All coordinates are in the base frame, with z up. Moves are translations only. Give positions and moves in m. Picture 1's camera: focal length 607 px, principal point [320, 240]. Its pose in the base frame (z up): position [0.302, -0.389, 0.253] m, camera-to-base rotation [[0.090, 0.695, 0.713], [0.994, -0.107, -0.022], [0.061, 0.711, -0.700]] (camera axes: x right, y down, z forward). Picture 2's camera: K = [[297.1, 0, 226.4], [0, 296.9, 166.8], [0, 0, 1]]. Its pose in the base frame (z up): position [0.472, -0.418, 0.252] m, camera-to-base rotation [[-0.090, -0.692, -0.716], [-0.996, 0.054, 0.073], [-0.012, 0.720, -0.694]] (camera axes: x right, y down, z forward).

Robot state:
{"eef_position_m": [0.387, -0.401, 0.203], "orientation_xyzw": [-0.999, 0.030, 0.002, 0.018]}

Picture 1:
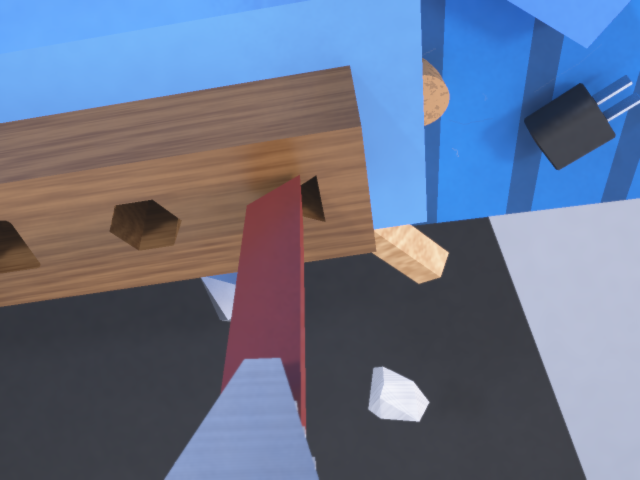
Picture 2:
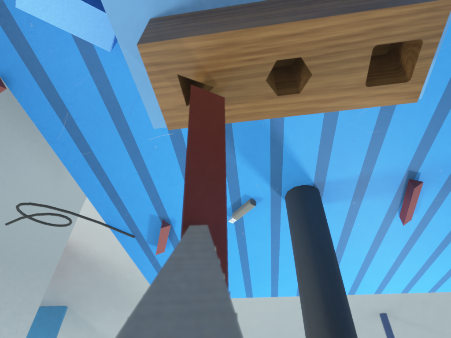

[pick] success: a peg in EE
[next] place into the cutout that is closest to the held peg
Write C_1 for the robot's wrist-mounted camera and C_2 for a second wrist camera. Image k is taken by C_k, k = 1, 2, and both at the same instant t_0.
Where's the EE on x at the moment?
0.387

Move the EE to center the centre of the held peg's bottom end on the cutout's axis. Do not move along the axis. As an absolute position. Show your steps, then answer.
Now at [0.387, -0.401, 0.203]
Move by [0.003, 0.005, 0.000]
x: 0.387 + 0.003 = 0.390
y: -0.401 + 0.005 = -0.396
z: 0.203 + 0.000 = 0.203
Answer: [0.390, -0.396, 0.203]
